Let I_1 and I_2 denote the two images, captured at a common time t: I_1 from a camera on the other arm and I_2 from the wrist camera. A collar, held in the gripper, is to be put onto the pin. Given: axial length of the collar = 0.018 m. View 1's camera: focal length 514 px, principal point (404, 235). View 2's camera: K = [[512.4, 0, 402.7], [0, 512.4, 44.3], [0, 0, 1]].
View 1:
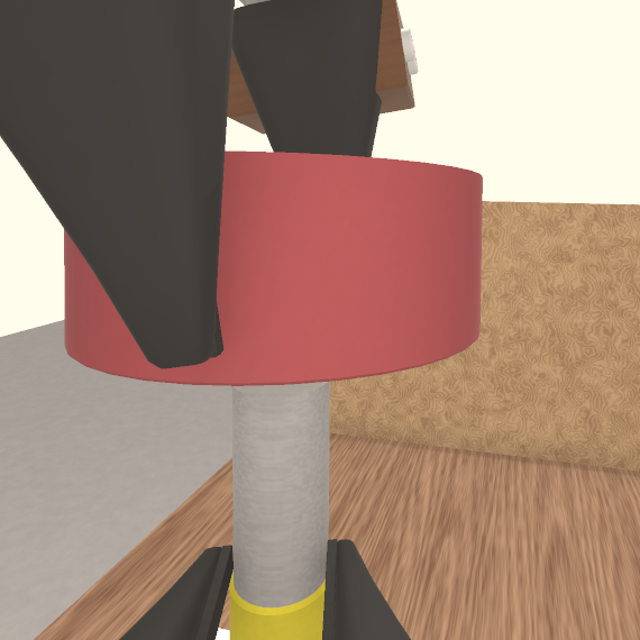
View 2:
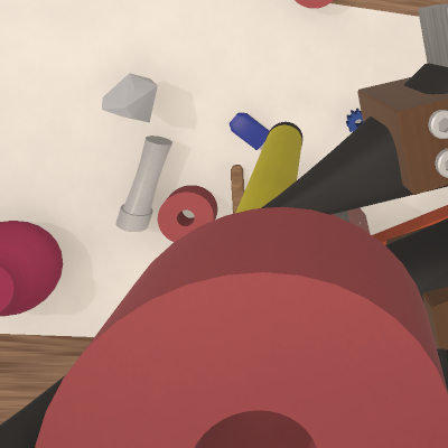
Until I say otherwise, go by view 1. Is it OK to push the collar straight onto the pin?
Not yet. Tilt the collar's tail end 2.8° towards the camera, pivoting on its leading end. Move the collar 1.0 mm left and 8.9 mm away from the camera. Then push it straight on.
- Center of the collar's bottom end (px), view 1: (290, 326)
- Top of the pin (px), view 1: (282, 378)
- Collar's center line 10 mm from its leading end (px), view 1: (290, 243)
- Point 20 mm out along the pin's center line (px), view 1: (282, 234)
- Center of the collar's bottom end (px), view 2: (276, 358)
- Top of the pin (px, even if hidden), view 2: (228, 345)
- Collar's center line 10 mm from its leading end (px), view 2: (265, 413)
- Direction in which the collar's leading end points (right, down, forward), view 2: [-0.11, -0.08, 0.99]
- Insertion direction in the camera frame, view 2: [-0.16, -0.07, 0.98]
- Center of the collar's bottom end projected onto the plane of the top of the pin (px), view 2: (281, 319)
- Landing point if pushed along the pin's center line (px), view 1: (289, 403)
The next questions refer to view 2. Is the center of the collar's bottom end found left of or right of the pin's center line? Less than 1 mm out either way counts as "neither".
Right
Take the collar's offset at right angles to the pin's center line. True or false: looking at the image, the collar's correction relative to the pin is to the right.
False
